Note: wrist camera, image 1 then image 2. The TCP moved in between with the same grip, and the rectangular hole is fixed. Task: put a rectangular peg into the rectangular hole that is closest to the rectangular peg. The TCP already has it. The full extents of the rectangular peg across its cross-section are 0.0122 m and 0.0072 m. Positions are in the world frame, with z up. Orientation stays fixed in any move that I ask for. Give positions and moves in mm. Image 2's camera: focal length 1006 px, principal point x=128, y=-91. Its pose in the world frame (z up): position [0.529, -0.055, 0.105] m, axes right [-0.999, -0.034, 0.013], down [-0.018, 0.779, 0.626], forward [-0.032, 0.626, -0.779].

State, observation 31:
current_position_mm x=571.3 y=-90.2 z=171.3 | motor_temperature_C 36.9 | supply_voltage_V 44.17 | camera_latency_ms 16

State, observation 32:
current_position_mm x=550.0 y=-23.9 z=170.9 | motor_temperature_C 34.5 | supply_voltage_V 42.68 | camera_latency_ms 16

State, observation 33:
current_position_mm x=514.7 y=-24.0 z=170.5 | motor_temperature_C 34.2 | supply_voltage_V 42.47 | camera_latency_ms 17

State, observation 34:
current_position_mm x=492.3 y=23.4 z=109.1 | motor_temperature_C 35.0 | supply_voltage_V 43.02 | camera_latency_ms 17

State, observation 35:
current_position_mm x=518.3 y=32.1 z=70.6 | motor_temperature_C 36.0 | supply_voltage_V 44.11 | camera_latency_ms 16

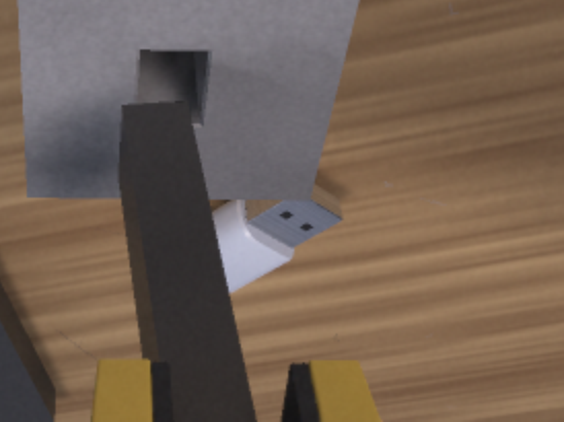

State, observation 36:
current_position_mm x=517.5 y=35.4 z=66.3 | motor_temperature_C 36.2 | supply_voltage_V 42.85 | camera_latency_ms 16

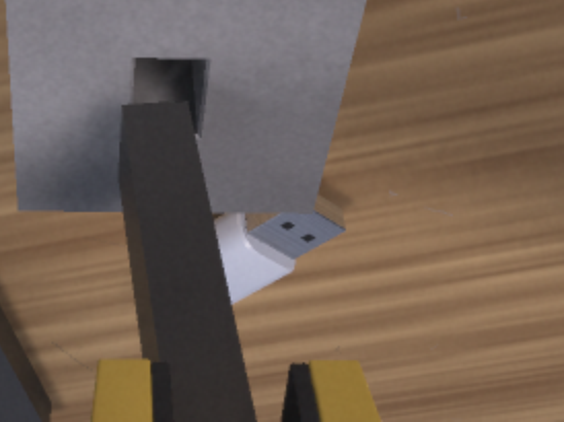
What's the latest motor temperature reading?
36.2 C
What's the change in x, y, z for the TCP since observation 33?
x=2.8 y=59.4 z=-104.2
